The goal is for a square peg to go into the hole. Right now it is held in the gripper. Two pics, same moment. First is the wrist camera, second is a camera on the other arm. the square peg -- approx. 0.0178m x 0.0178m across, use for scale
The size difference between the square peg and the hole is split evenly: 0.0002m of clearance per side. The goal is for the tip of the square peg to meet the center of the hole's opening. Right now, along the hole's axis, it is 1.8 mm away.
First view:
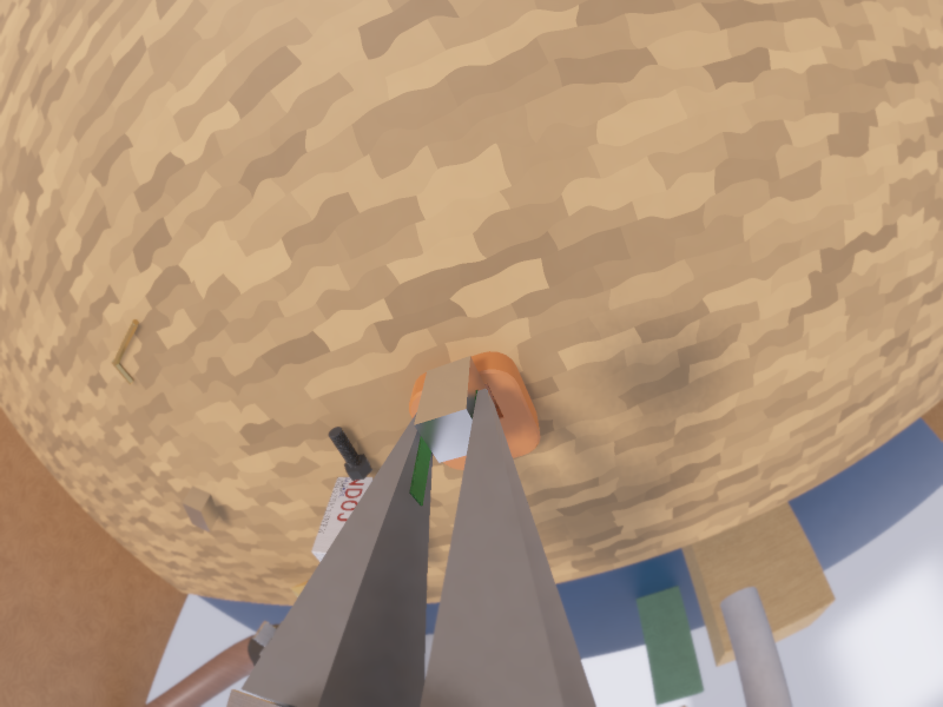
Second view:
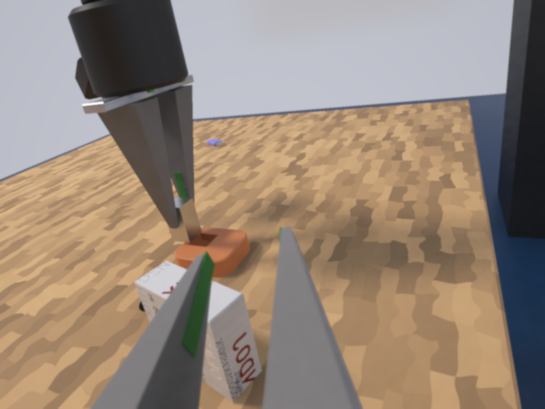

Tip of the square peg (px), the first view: (458, 381)
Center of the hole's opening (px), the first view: (474, 407)
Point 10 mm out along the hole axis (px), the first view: (473, 424)
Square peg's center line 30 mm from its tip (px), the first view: (452, 434)
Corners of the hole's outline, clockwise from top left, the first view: (444, 397), (486, 384), (503, 417), (463, 429)
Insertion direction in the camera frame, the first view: [0.04, -0.52, 0.85]
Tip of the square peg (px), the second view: (187, 236)
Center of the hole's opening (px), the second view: (203, 239)
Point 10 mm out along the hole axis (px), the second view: (200, 229)
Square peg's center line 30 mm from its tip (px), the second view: (177, 204)
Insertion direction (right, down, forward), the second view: [0.17, 0.90, 0.40]
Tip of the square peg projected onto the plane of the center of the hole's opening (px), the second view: (188, 238)
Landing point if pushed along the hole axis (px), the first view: (458, 379)
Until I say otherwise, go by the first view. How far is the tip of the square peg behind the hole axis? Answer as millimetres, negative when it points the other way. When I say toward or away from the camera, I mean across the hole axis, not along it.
-13.6
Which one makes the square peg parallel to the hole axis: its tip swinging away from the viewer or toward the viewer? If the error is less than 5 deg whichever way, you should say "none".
none
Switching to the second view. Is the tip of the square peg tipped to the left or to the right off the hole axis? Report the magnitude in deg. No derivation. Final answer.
Right, 1 deg
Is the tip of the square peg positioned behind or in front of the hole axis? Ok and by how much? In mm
Behind, 10.3 mm
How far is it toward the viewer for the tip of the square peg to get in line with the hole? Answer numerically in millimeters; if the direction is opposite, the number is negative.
10.3
